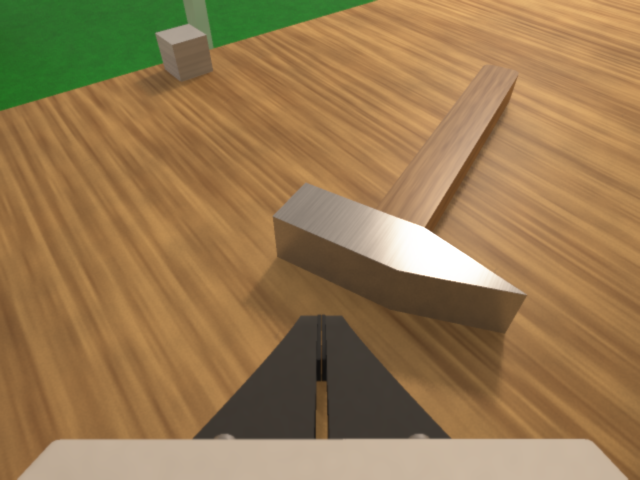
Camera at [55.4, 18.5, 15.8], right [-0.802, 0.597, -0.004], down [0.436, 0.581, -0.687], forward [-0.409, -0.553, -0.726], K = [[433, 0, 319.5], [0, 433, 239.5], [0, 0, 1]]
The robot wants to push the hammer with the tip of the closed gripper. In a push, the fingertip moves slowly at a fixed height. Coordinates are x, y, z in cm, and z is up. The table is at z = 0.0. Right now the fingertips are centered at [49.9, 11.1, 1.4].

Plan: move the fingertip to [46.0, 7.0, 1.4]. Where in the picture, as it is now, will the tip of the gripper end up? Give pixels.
[335, 222]

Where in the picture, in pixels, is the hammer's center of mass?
[382, 239]

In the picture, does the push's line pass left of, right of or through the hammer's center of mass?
Left of it

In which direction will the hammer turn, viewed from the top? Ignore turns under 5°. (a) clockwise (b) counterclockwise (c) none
a
